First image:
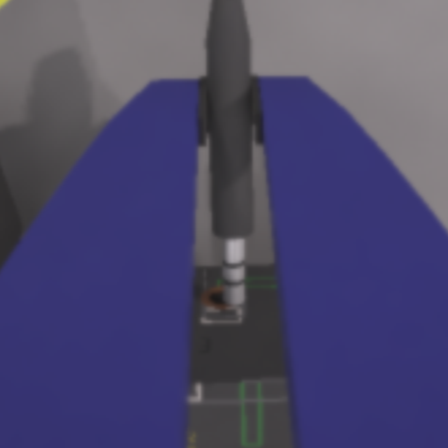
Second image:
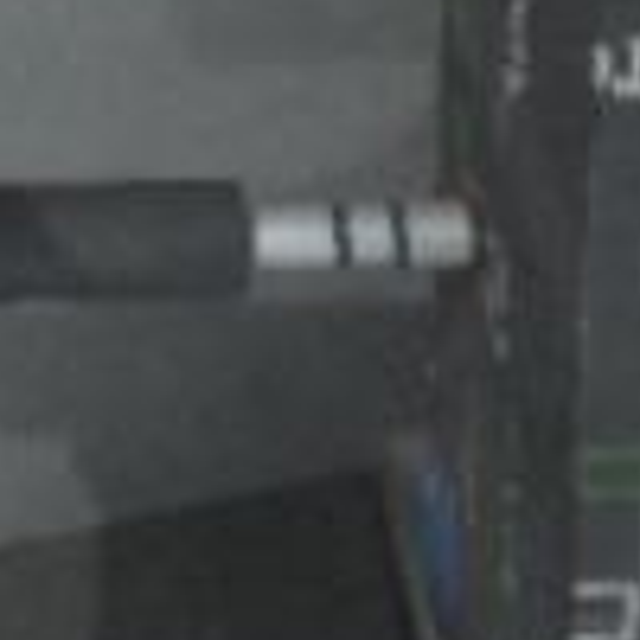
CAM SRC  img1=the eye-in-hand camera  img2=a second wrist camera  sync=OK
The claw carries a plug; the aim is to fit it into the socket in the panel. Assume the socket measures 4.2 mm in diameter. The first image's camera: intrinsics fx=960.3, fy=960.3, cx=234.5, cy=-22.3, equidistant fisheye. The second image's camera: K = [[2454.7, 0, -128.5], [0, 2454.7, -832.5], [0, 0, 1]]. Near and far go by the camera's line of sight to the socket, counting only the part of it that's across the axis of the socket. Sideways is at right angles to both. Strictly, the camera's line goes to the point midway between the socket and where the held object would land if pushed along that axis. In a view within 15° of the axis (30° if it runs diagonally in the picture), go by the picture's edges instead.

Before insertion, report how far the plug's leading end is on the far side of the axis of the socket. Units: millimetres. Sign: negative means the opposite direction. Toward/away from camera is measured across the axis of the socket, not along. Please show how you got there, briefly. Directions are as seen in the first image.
The first image: tip at (234, 301), socket at (221, 297)
The second image: tip at (472, 232), socket at (475, 233)
Let g be the gap along the axis, d the offset away from the first image's camera, and s the offset to the right in the first image
s ≈ 2.2 mm
In the first image it looks -0.8 mm out along the axis: 0.83 g + 0.56 d = -0.8
In the second image it looks -0.1 mm across the axis (down is positive): -0.64 d - 0.77 s = -0.1
Solving: g = 0.7 mm, d = -2.5 mm
Answer: -2.5
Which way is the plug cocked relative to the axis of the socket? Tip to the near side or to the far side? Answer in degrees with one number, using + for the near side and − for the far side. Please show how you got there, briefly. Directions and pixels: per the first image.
Tip at (234, 301)
50 mm back along its center line: (227, 15)
If it were straight, that would be at (226, 17)
The difference has a component of 2.2 px to the far side
At about 2.01 px/mm, that's 2.2 / 2.01 = 1.1 mm
Its tail end leans asin(1.1 / 50) = 1° that way, so its tip points to the near side
Answer: +1
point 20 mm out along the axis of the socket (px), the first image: (217, 195)
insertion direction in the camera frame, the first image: [0.02, 0.97, 0.26]
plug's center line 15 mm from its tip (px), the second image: (227, 237)
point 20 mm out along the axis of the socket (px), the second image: (156, 246)
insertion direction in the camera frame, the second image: [1.00, -0.04, -0.01]
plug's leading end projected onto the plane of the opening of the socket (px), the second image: (485, 232)
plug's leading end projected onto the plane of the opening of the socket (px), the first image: (234, 305)
